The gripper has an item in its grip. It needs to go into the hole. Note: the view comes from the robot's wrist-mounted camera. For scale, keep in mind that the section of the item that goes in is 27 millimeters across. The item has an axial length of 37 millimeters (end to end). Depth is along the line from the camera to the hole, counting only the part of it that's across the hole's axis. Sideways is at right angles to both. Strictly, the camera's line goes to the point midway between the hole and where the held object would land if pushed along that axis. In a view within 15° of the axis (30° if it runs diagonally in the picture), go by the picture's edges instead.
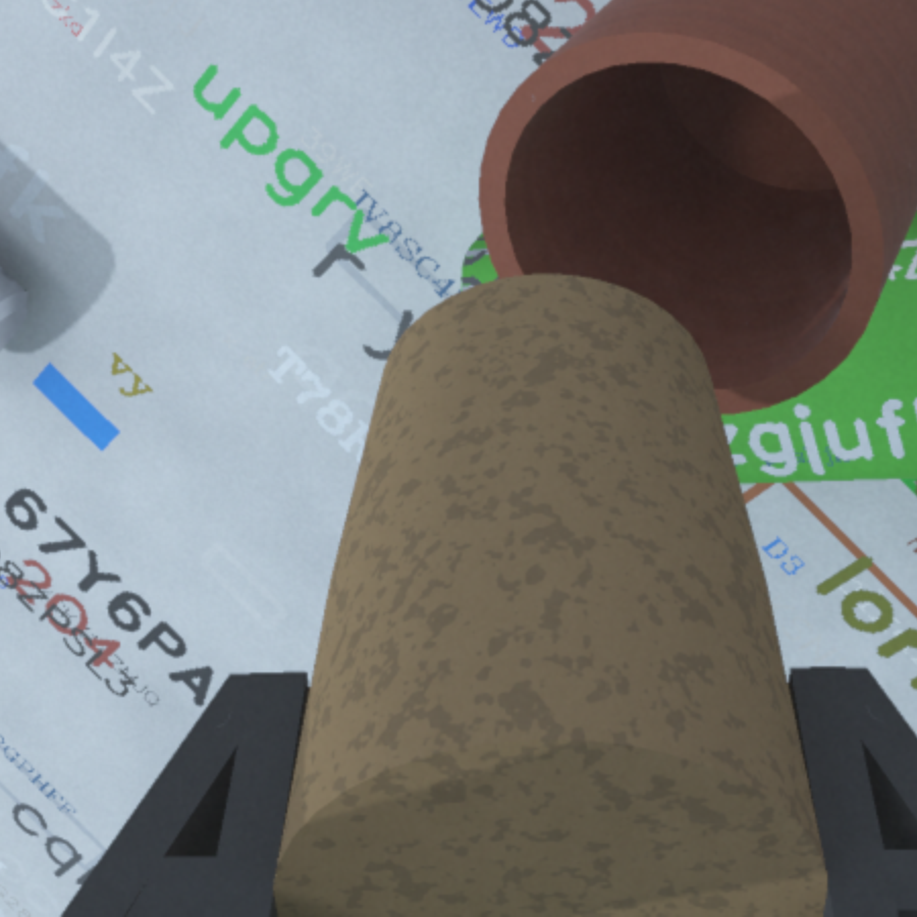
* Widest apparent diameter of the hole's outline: 365 px
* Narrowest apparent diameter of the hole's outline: 305 px
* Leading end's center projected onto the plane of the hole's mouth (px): x=612, y=309
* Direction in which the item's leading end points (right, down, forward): [-0.01, -0.57, 0.82]

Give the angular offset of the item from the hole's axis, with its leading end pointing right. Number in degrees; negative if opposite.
-24

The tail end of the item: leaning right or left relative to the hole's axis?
Right
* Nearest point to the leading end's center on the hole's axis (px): x=608, y=321
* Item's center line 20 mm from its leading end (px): x=548, y=635
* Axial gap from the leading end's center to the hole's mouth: 1.38 cm
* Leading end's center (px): x=545, y=402

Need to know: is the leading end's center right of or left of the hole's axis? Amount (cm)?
0.03 cm left

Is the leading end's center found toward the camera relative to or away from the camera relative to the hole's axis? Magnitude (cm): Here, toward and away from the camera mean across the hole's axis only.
0.89 cm away

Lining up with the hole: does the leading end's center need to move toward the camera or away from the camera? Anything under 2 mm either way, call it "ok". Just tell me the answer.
Toward
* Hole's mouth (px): x=671, y=232
